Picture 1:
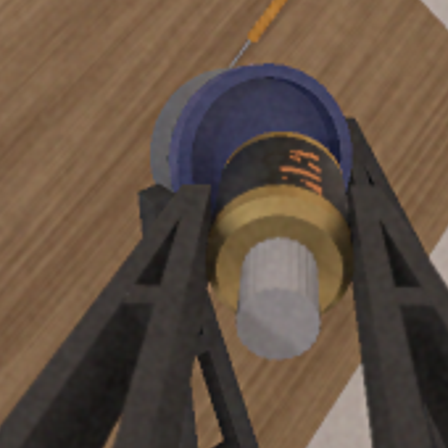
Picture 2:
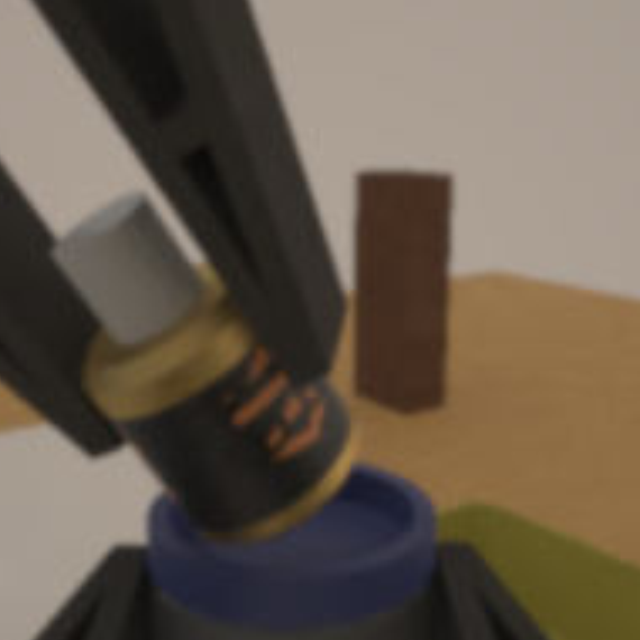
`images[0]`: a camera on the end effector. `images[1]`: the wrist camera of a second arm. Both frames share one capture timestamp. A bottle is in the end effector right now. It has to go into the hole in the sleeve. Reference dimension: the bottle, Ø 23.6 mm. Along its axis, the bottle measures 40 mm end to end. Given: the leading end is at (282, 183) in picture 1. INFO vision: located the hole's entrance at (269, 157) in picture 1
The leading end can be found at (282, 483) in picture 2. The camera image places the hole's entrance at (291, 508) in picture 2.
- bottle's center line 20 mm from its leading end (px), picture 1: (280, 243)
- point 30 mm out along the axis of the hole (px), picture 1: (339, 172)
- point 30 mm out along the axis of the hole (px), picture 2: (289, 282)
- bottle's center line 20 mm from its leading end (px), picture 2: (196, 362)
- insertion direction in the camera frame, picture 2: [0.01, 0.97, 0.25]
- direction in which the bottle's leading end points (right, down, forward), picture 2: [0.49, 0.76, 0.43]
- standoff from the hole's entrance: 5 mm
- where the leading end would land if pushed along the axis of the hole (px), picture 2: (283, 522)
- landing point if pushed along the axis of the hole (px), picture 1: (271, 180)
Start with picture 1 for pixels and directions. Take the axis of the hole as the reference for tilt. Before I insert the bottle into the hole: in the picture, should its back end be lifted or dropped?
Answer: Lifted
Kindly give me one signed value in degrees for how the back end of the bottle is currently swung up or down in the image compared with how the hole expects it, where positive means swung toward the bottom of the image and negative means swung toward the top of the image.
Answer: +27°
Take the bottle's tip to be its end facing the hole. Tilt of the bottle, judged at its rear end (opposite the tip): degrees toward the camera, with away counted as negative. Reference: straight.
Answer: 18°
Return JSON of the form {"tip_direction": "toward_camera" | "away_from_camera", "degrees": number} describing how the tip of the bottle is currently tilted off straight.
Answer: {"tip_direction": "away_from_camera", "degrees": 18}
